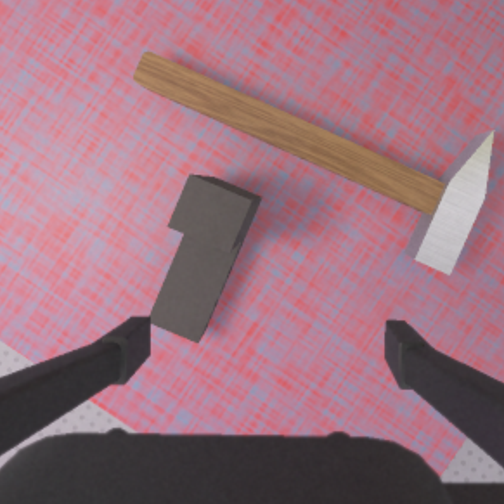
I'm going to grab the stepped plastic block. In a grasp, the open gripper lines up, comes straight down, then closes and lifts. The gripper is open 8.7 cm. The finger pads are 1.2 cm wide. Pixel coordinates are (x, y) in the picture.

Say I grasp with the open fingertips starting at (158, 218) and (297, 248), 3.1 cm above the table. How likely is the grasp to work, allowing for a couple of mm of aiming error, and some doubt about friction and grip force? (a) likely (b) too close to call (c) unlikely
a
